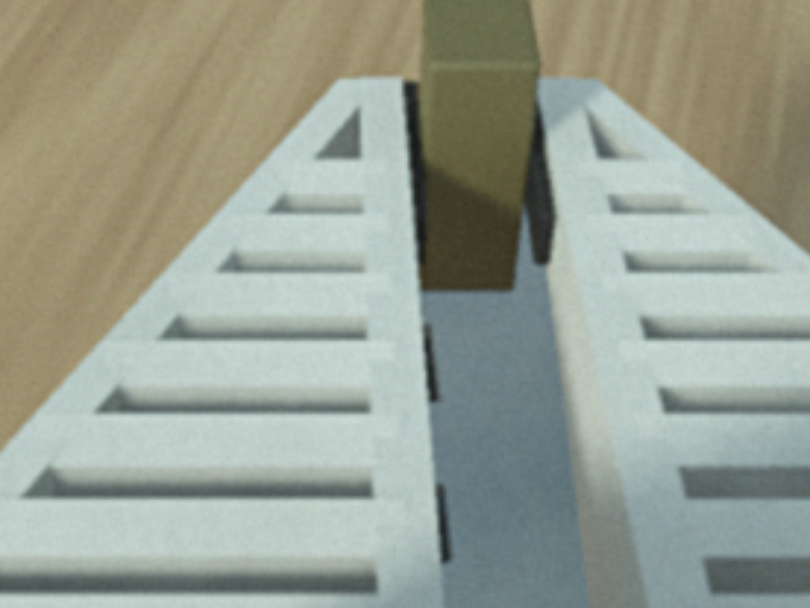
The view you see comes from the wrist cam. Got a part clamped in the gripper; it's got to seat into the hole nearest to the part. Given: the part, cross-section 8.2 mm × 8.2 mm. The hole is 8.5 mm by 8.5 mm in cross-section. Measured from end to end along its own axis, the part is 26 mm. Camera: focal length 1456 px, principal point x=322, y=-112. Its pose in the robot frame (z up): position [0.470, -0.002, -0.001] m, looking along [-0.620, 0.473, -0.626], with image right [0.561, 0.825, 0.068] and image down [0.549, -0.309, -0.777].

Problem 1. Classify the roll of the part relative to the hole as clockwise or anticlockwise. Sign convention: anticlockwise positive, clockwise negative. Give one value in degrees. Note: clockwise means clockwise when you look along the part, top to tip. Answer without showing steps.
-3
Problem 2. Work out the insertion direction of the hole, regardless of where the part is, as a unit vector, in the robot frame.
[0.00, 0.00, -1.00]
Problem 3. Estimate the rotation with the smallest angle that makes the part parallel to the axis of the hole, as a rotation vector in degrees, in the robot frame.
[-1, 5, 0]
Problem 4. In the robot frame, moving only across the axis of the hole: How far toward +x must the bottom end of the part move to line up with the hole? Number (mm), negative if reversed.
0.7
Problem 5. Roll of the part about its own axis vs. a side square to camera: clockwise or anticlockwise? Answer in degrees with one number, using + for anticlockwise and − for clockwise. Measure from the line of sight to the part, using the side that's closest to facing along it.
8
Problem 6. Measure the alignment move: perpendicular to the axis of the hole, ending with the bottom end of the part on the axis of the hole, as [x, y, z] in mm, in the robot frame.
[0.7, -0.5, 0.0]
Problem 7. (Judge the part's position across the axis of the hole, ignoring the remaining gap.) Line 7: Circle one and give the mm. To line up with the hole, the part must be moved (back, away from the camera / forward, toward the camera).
Forward, toward the camera, 0.8 mm
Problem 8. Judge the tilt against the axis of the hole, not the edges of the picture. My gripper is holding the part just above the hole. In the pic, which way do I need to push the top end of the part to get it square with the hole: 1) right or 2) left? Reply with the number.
1
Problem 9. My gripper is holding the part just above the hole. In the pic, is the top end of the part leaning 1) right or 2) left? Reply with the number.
2
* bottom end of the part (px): x=461, y=255
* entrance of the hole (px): x=408, y=522
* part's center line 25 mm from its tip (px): x=480, y=33
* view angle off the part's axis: 40 deg
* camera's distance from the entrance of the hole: 16.4 cm
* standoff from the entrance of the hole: 43.4 mm
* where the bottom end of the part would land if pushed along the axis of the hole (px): x=408, y=514
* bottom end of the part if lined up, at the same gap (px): x=462, y=263
